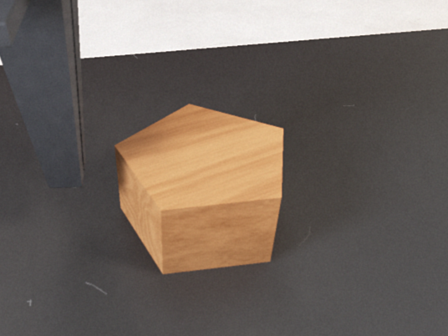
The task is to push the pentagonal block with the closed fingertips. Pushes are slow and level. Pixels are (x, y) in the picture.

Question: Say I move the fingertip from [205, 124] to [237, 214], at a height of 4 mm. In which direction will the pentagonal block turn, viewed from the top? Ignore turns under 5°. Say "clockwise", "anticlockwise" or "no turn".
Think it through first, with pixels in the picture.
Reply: In the picture, it goes mostly down.
The center of mass is at [203, 186]. Projected to the push's height, it's at [202, 209].
The push's line passes right of the center of mass.
Pushing down, right of the center of mass, turns it clockwise.
Answer: clockwise
